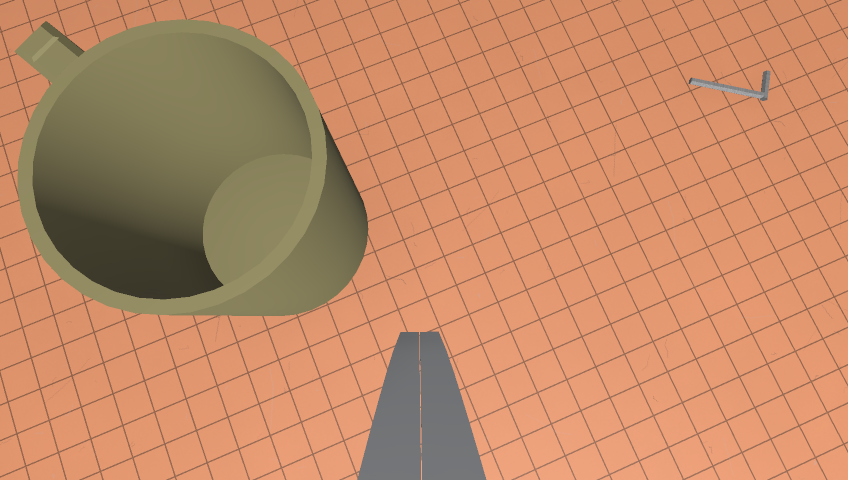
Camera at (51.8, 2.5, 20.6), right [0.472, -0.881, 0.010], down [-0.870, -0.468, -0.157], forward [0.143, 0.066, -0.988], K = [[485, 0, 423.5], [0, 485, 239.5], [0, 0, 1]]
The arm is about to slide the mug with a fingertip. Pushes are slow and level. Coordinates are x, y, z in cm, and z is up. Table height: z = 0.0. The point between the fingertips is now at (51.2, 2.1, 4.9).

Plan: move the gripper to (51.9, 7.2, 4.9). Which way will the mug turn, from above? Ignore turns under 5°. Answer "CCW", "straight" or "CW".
straight

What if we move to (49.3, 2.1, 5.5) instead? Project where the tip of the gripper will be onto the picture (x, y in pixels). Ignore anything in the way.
(389, 397)

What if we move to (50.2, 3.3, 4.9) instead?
(370, 351)

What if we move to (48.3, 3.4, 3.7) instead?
(344, 399)
